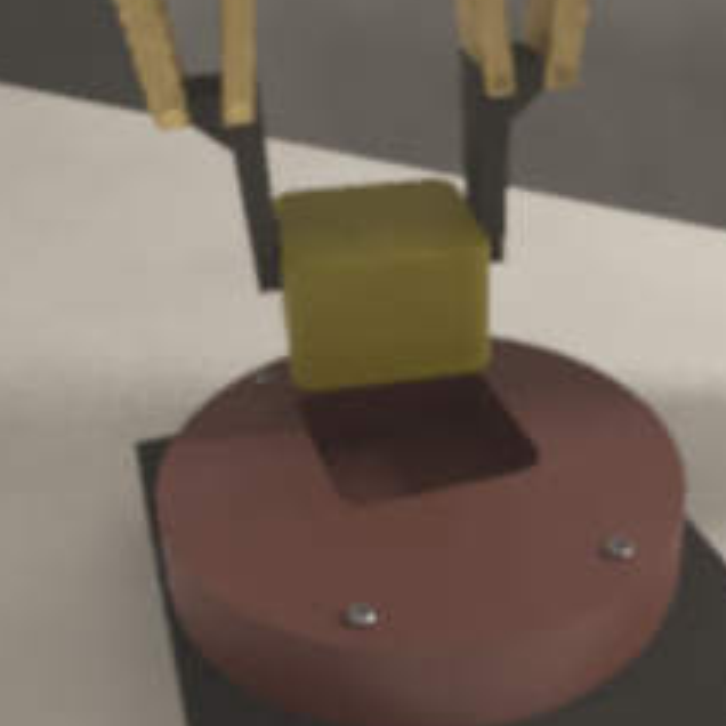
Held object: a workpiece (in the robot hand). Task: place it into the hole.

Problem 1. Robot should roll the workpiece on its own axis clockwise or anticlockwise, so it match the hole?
anticlockwise

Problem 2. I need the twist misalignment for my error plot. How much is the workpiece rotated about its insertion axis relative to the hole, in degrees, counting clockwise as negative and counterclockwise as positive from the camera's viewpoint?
-8°

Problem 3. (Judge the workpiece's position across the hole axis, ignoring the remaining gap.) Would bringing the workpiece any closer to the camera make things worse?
No

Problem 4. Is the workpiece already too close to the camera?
No

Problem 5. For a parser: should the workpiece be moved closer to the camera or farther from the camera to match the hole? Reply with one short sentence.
It should be moved closer to the camera.

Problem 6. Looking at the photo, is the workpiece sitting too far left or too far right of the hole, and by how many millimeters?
Too far left, 7.7 mm

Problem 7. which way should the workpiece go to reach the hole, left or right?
right

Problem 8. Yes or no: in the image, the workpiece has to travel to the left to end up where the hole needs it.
No
